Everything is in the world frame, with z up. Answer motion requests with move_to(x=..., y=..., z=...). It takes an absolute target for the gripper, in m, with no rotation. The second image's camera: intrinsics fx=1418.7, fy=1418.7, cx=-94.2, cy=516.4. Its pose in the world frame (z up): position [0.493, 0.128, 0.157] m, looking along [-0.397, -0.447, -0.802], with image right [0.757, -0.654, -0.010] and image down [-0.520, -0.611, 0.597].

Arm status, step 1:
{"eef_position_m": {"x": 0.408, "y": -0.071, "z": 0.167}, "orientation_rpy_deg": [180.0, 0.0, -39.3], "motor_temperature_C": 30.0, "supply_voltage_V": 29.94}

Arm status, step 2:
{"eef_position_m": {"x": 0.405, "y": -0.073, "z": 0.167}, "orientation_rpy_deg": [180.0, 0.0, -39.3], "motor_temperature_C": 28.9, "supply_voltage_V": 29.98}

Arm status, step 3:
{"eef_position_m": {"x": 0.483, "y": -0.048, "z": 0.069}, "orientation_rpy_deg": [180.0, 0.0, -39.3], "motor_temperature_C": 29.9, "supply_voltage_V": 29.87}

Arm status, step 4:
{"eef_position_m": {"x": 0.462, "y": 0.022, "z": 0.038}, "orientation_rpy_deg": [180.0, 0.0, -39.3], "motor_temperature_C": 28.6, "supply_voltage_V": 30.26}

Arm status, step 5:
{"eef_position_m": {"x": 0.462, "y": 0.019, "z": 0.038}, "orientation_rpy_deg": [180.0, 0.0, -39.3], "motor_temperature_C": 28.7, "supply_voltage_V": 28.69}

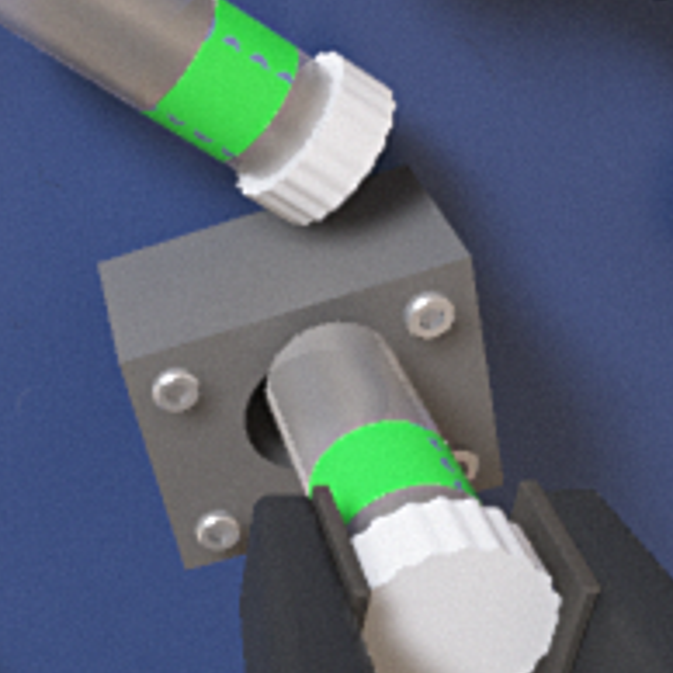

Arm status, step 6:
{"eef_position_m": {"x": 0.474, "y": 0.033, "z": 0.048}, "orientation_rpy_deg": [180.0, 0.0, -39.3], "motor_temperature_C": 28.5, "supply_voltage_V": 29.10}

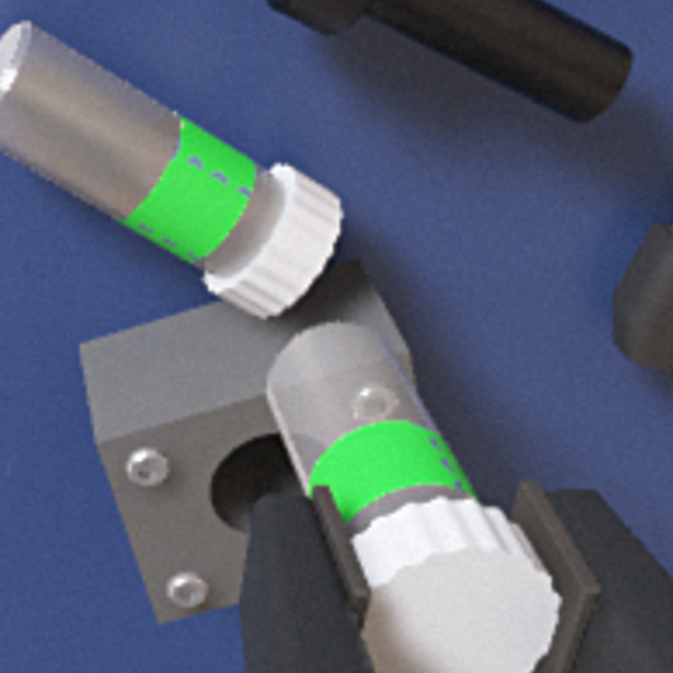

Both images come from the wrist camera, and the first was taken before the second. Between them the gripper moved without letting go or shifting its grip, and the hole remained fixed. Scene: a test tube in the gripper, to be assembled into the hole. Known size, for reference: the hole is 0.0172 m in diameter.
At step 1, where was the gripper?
{"x": 0.408, "y": -0.071, "z": 0.167}
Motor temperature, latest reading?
28.5 C
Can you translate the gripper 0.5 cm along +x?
move_to(x=0.479, y=0.033, z=0.048)
